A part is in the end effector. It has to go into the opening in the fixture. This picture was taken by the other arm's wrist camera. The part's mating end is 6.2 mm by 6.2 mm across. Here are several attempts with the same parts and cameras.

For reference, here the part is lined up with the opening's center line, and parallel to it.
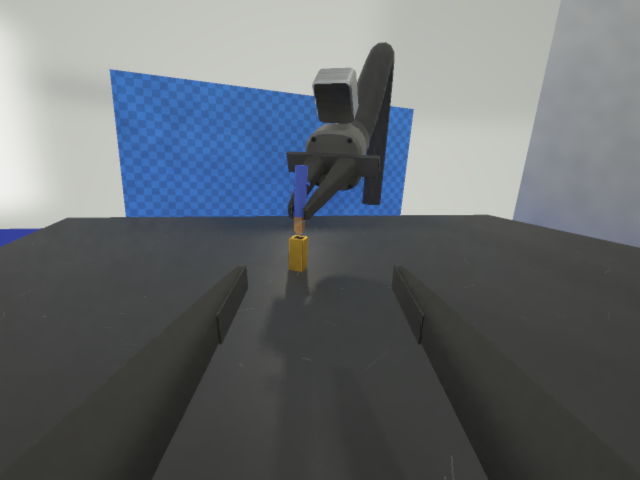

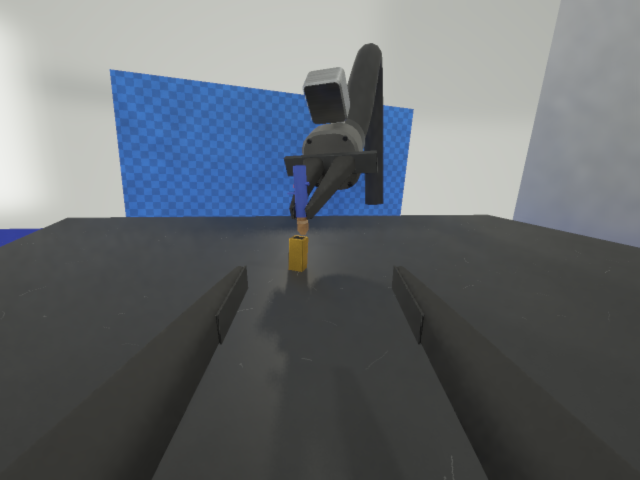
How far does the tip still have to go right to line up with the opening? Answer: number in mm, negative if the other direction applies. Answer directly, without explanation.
-3.3
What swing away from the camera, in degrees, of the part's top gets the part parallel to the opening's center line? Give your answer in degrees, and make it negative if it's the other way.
-2
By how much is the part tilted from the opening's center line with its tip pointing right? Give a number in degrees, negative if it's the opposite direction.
6
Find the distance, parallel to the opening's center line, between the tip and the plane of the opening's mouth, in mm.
2.5 mm

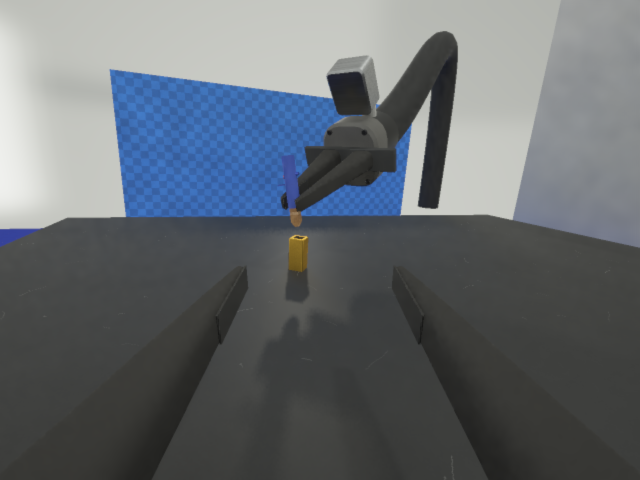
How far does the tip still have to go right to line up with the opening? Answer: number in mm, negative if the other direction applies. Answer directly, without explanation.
1.5
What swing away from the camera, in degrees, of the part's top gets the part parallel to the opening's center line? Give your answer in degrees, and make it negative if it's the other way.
-5
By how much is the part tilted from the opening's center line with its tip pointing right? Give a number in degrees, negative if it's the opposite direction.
10
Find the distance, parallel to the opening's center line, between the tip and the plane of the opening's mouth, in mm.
9.2 mm
